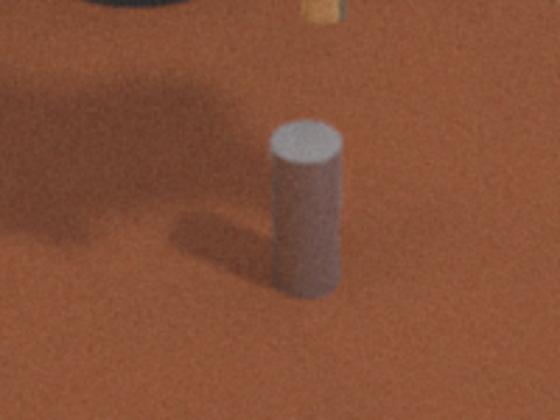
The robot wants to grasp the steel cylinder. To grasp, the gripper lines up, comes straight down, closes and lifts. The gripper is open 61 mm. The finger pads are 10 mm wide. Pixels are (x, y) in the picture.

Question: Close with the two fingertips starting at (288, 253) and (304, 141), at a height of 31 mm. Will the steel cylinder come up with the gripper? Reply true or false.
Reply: true
